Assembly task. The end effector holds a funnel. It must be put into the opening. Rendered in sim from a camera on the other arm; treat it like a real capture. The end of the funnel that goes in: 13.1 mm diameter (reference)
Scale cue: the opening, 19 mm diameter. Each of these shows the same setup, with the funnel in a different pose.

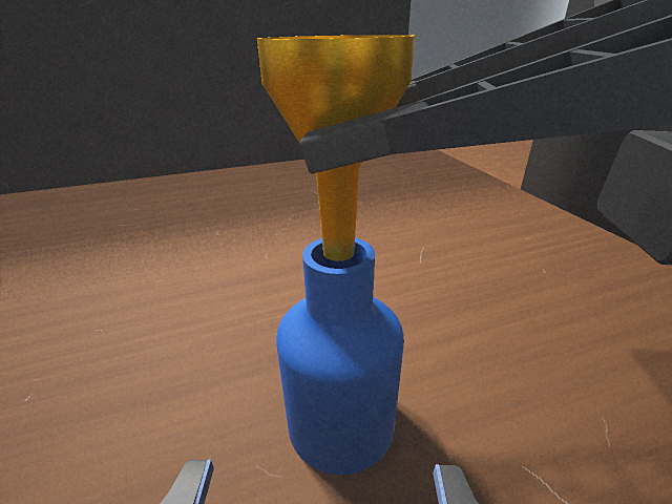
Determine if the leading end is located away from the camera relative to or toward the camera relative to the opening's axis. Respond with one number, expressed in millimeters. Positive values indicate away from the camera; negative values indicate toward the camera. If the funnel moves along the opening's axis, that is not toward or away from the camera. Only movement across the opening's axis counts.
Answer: 0

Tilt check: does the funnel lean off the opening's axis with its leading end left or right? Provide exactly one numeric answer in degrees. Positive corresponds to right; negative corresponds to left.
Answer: 0.0
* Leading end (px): (338, 252)

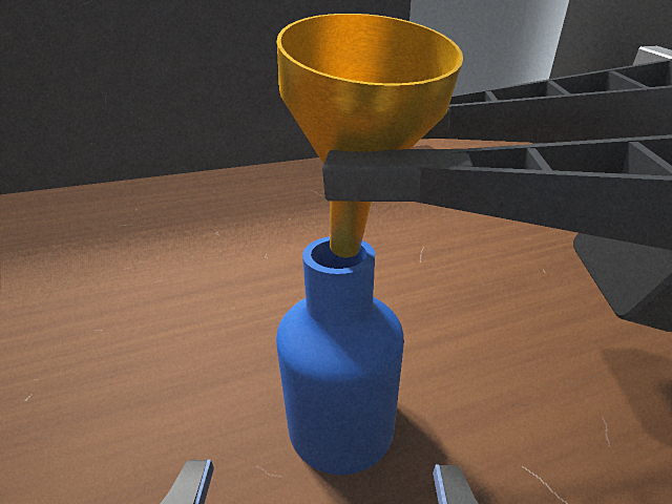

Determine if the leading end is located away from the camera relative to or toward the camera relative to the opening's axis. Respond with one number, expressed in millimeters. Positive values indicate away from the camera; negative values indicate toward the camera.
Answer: 1

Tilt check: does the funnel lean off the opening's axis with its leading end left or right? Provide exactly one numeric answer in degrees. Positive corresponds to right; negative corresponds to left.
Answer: -4.8
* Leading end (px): (345, 246)

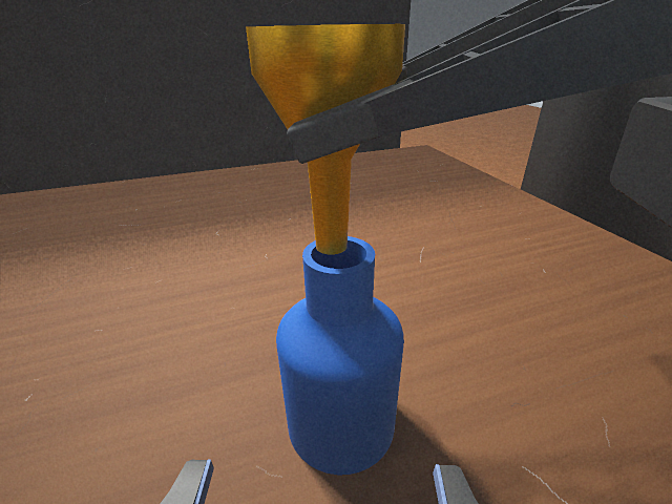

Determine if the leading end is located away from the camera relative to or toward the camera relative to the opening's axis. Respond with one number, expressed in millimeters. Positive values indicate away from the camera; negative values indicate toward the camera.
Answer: 0

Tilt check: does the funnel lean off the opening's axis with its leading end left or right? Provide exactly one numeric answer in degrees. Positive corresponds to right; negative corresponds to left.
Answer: 0.0
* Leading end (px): (331, 246)

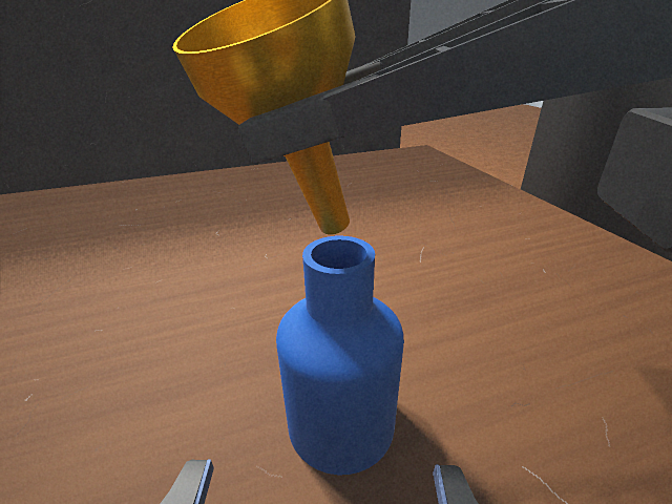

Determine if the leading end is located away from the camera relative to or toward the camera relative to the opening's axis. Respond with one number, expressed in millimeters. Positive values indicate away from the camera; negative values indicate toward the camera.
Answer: 4

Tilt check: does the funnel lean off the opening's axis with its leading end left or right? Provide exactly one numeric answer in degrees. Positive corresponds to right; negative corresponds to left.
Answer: 14.4
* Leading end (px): (334, 223)

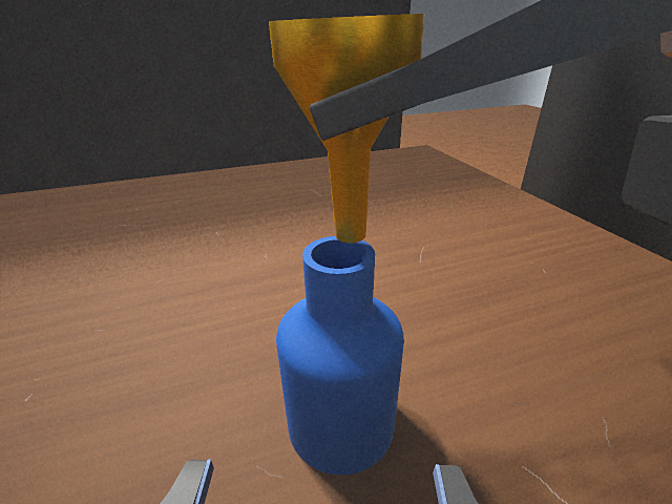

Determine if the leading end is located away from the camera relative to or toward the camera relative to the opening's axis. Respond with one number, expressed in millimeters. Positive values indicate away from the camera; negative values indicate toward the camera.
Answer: 5

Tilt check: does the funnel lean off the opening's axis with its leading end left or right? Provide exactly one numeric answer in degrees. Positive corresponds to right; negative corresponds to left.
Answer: 1.4
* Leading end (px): (350, 235)

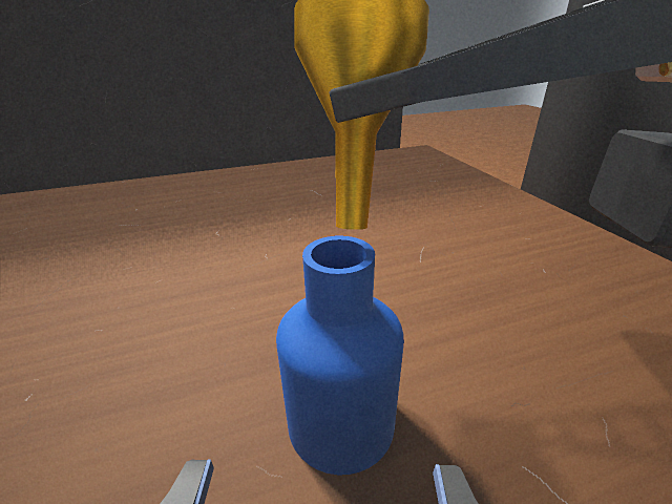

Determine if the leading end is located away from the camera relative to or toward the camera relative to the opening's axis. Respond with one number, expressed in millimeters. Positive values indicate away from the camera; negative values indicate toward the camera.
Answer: 3

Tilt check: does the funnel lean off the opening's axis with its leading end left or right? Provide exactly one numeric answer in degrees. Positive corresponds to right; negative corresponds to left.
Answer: -2.5
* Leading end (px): (351, 226)

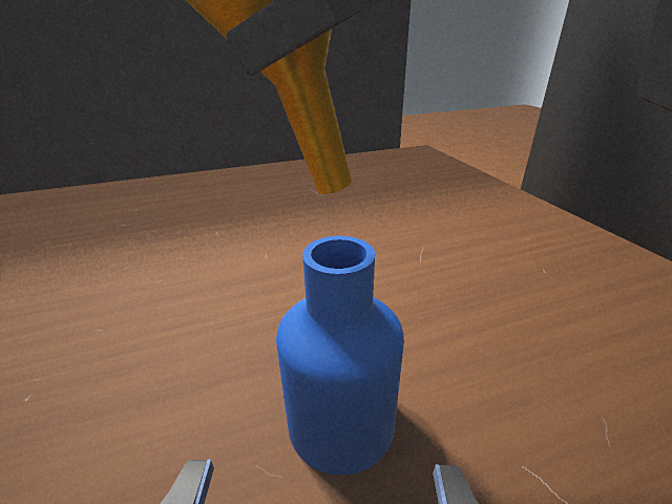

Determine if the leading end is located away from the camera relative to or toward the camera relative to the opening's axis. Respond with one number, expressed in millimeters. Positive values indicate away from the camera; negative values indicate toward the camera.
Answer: -5

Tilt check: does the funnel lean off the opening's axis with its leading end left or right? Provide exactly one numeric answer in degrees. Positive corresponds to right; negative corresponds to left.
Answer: 15.7
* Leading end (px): (334, 185)

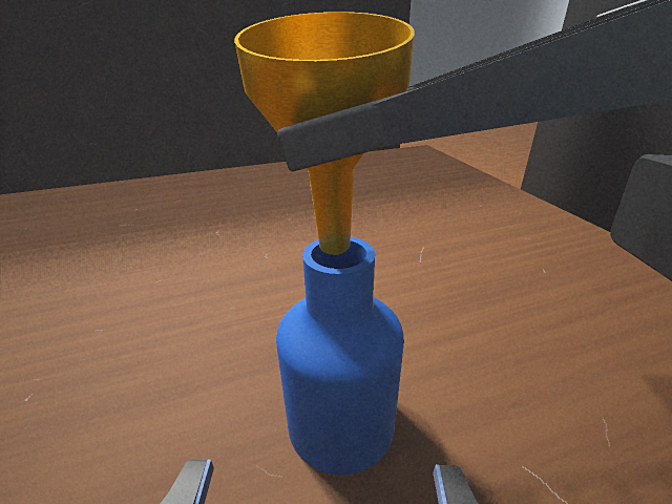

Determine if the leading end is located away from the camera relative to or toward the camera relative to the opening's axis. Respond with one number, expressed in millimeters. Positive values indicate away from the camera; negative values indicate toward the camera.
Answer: 1

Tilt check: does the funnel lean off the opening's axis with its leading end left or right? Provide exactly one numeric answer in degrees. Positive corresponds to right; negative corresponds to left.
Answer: 1.1
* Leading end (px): (334, 244)
